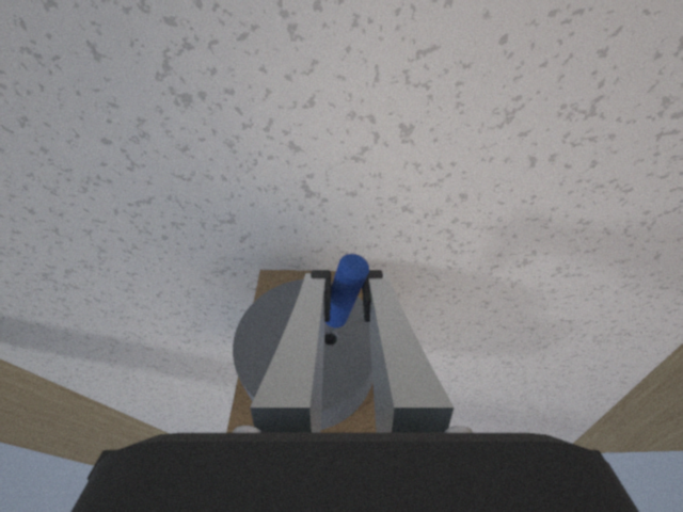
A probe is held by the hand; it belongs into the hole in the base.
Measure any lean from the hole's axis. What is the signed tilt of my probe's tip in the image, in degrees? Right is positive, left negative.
-10.2°

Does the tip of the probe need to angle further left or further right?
Further right

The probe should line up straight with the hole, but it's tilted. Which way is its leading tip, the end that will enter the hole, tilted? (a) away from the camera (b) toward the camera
a
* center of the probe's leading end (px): (328, 333)
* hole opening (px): (330, 337)
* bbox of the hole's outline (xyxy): [323, 331, 337, 344]
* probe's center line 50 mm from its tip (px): (352, 270)
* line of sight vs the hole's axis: 26.9 degrees
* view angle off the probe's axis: 25.3 degrees
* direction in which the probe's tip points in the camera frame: [-0.18, 0.58, 0.79]
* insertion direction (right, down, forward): [0.00, 0.64, 0.77]
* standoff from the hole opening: 4 mm
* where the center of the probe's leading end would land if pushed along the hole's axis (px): (328, 338)
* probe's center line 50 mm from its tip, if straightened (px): (324, 261)
